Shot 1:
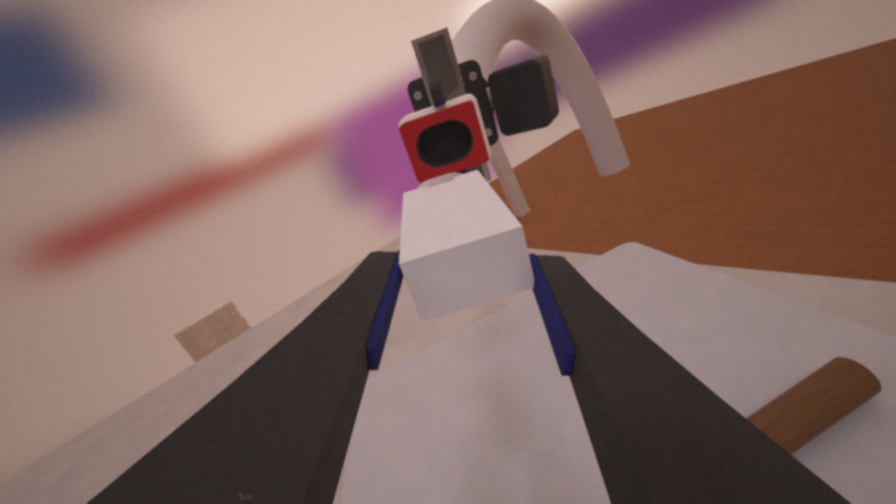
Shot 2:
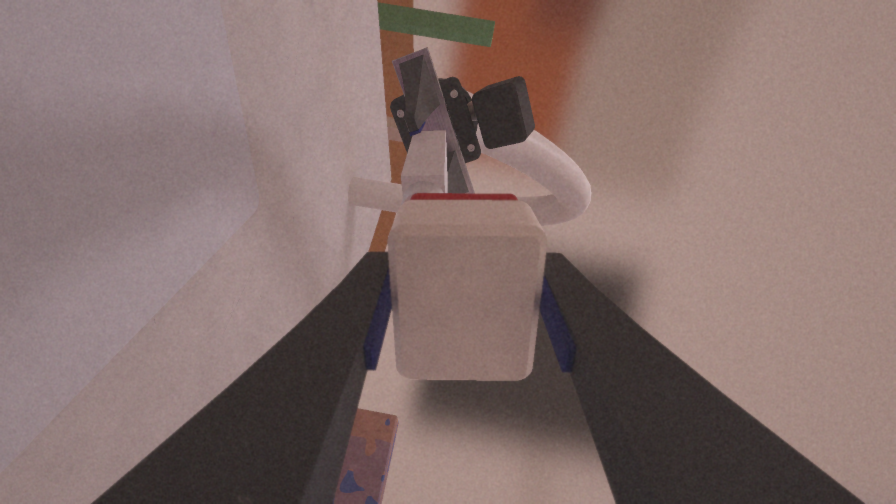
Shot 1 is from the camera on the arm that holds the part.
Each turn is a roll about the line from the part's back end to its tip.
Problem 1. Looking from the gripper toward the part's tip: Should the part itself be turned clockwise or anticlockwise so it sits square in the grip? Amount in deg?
17° clockwise
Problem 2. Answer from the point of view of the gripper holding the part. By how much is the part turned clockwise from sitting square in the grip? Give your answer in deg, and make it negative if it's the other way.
-17
